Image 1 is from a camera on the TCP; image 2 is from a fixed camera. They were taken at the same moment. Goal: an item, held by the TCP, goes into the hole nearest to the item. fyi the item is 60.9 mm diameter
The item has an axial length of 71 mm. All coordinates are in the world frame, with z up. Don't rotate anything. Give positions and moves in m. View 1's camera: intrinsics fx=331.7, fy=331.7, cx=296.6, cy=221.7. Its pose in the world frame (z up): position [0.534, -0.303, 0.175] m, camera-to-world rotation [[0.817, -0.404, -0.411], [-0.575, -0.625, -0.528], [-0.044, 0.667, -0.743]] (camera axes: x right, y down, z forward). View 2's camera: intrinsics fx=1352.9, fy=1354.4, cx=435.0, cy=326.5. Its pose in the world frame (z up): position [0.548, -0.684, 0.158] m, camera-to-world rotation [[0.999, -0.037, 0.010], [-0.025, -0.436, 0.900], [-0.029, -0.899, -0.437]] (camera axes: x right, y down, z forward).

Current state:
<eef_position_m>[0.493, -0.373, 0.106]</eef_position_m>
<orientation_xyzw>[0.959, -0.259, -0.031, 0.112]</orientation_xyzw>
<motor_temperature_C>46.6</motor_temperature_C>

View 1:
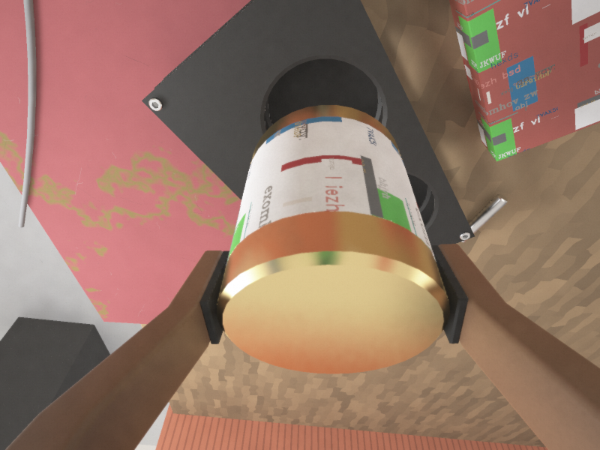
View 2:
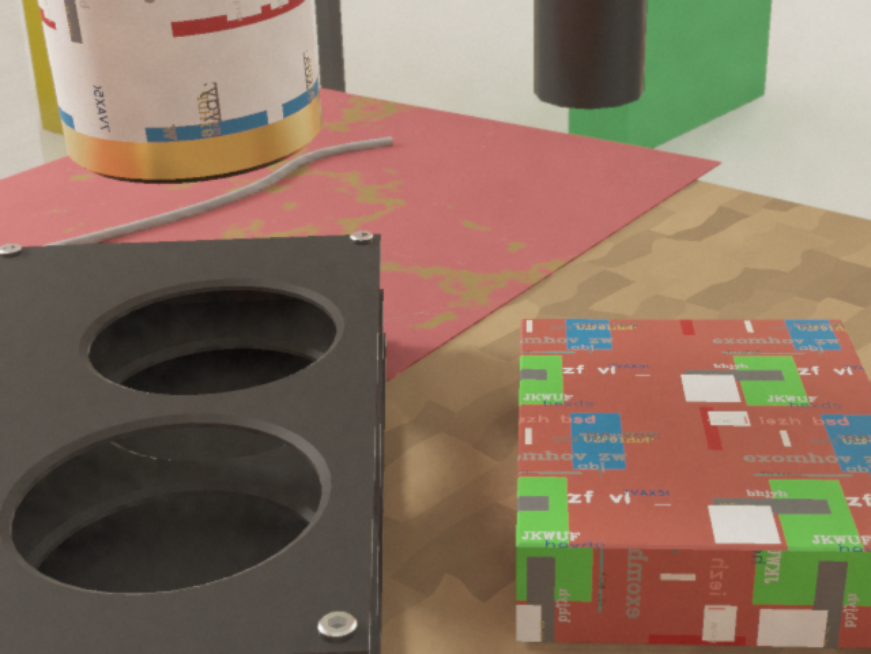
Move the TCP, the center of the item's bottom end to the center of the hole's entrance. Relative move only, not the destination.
[-0.001, -0.002, -0.051]

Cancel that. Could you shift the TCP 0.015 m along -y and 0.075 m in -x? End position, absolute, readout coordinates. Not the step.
[0.418, -0.388, 0.106]
